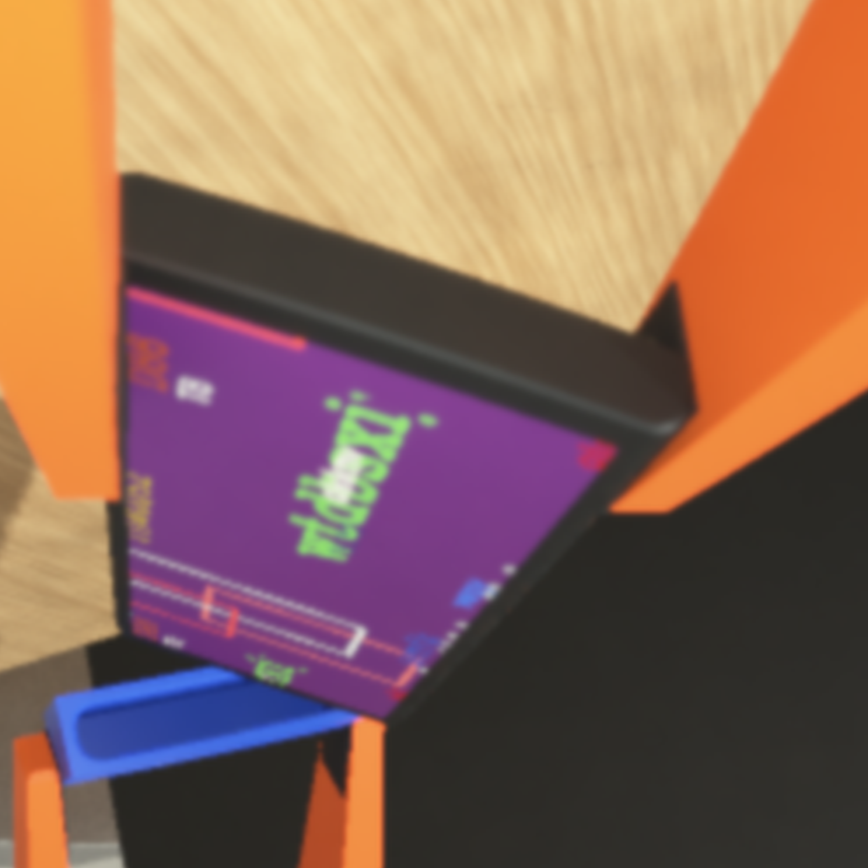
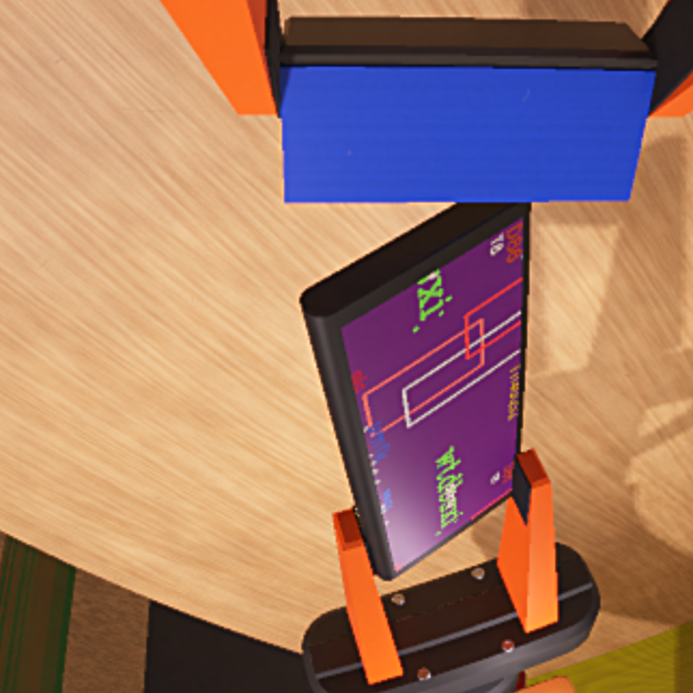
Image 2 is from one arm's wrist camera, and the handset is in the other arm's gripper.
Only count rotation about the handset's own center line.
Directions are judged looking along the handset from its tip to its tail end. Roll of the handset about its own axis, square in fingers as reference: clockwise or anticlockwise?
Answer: Anticlockwise
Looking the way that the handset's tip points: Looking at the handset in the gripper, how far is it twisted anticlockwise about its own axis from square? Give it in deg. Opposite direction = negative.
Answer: -19
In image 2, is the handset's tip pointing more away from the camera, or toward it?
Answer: Toward
